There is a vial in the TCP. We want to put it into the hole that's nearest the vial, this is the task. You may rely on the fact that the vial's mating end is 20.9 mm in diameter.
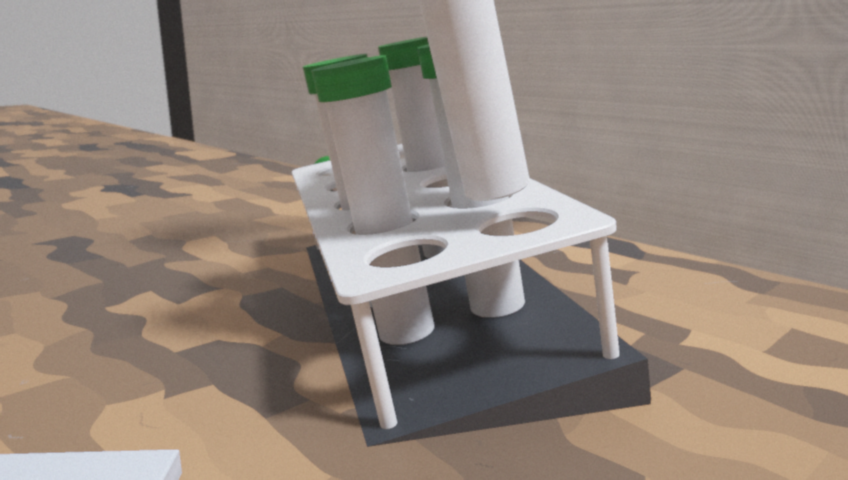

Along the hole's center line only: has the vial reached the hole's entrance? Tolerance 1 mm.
no
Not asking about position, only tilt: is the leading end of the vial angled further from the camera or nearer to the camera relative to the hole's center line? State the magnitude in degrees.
further, 2°
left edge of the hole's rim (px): x=478, y=227
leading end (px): x=497, y=189
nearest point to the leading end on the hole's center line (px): x=512, y=191
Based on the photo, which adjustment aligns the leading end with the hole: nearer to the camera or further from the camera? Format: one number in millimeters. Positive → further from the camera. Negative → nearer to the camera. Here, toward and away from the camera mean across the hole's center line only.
-5.1
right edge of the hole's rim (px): x=555, y=215
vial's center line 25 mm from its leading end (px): x=480, y=114
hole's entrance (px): x=516, y=221
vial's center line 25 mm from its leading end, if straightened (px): x=485, y=112
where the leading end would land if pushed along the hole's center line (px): x=502, y=218
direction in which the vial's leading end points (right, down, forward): [0.24, 0.91, 0.34]
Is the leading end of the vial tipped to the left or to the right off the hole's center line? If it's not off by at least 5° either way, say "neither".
neither
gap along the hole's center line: 9.8 mm
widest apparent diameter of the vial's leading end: 59 px
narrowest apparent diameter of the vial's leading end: 18 px
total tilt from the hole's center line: 4°
